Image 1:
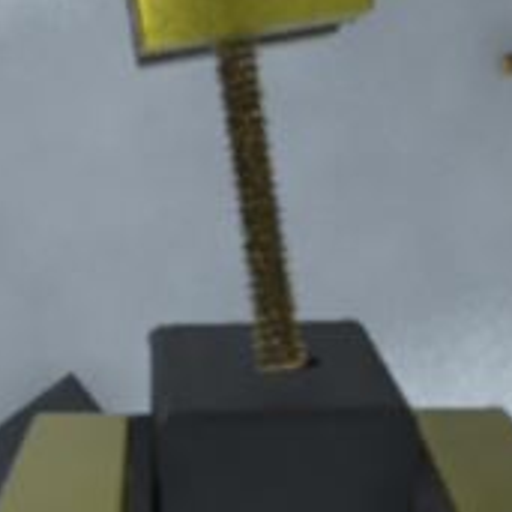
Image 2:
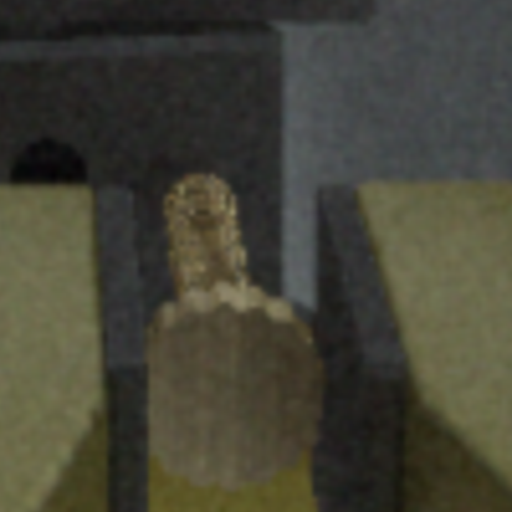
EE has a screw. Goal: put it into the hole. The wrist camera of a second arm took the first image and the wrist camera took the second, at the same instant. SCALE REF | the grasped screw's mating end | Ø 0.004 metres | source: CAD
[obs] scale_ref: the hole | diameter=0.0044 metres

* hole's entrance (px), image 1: (293, 362)

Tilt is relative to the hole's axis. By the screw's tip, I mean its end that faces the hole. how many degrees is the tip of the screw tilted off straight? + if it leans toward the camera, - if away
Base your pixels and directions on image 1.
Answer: +8°
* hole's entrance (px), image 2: (48, 177)

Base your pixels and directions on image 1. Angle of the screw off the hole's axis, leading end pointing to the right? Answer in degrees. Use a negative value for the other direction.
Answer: 9

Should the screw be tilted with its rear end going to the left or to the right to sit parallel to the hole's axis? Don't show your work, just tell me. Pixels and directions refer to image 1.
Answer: right
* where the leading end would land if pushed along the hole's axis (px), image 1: (282, 391)
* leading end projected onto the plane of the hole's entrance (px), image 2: (192, 200)
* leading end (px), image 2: (198, 205)
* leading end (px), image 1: (282, 368)
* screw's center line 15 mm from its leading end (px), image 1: (252, 168)

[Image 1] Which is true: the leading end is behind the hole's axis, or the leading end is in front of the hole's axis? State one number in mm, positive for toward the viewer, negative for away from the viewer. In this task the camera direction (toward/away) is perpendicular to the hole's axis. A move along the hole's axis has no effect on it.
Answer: 8.5

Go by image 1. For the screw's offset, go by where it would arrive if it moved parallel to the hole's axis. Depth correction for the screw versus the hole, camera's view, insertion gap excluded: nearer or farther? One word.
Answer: farther
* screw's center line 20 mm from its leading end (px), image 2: (216, 321)
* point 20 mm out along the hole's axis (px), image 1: (295, 108)
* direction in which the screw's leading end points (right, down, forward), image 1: [0.16, 0.98, 0.15]

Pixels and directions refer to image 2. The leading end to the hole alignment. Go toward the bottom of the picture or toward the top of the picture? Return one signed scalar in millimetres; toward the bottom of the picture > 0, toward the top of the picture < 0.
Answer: -1.5

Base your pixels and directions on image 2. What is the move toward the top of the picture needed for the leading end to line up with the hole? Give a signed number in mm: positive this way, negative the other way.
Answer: 1.5
